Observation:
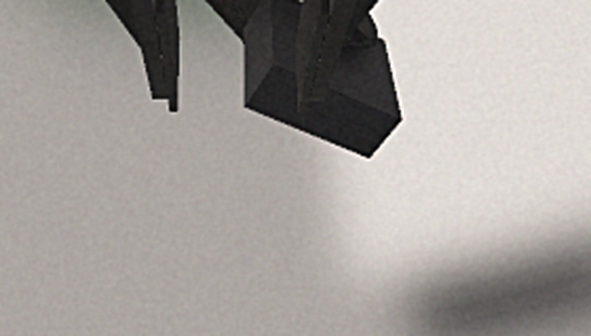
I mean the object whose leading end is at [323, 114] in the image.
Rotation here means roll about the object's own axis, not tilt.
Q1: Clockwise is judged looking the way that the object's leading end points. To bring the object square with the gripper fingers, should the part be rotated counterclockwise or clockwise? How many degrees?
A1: counterclockwise, 17°
